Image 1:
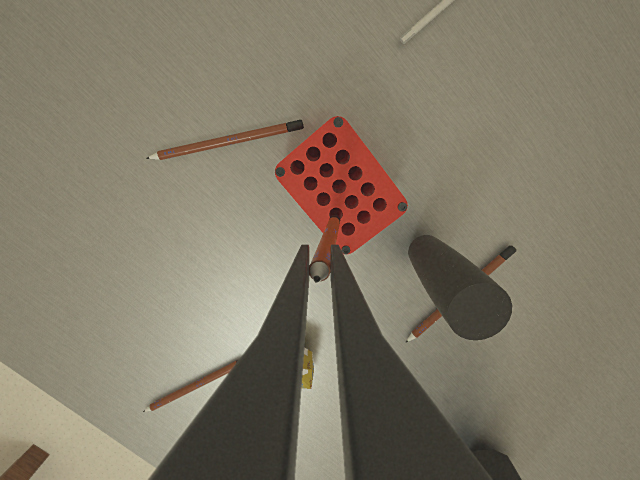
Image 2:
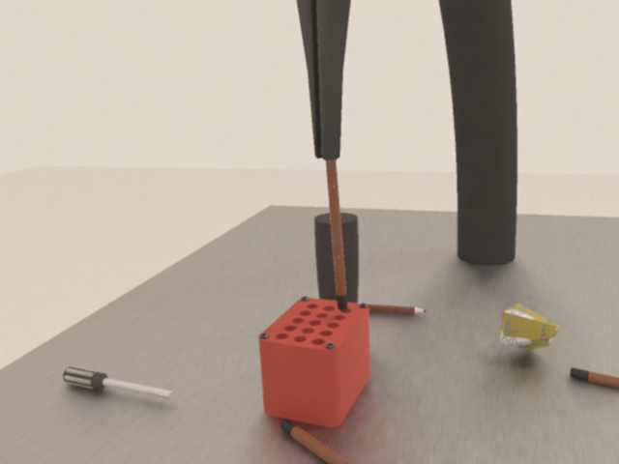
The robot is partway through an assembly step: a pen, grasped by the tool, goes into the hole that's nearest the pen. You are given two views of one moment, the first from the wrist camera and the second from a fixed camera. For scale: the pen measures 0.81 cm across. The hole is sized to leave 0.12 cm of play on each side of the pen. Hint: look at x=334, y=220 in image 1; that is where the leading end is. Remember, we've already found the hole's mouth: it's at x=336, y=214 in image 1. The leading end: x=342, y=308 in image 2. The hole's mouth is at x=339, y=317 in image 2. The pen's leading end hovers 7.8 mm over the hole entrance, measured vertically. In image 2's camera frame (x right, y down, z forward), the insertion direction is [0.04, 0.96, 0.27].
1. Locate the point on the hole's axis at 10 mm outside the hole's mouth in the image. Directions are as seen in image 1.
x=336, y=217
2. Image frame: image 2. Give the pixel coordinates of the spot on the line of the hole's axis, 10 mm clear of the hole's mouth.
x=339, y=306
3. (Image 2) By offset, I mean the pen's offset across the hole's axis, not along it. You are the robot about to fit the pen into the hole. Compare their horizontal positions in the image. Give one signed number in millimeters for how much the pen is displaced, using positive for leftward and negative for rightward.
-3 mm
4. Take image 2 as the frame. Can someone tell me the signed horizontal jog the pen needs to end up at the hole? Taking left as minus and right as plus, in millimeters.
-3 mm
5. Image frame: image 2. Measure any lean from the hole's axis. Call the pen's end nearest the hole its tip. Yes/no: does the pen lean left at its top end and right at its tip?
yes
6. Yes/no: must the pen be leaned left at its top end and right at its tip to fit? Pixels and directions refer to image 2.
no
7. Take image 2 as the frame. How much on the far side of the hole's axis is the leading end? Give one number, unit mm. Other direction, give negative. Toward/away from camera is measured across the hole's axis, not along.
0
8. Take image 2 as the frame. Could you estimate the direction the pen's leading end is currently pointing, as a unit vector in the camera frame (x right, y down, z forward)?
[0.08, 0.92, 0.38]
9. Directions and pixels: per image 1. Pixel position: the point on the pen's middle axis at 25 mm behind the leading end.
x=333, y=225
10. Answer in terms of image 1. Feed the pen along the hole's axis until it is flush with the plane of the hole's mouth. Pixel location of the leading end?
x=334, y=217
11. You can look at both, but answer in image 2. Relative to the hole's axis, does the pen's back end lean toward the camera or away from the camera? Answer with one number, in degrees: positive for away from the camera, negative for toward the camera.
-7
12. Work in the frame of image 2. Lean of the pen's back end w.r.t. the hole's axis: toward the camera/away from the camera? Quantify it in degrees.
7° toward
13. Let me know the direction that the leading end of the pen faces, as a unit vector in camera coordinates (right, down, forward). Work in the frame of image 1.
[0.09, -0.20, 0.98]
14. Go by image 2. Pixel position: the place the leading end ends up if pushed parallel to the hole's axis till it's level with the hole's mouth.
x=342, y=317
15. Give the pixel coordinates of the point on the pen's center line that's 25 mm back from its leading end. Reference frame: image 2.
x=340, y=280
